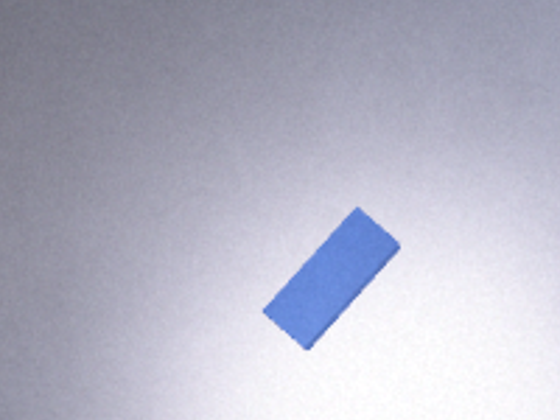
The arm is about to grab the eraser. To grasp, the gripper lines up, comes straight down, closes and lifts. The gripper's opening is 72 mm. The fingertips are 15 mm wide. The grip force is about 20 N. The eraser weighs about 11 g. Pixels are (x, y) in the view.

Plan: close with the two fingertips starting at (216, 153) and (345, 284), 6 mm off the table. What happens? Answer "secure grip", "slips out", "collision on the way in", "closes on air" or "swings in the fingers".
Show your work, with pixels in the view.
Way in: a finger hits the eraser at (361, 268).
Answer: collision on the way in
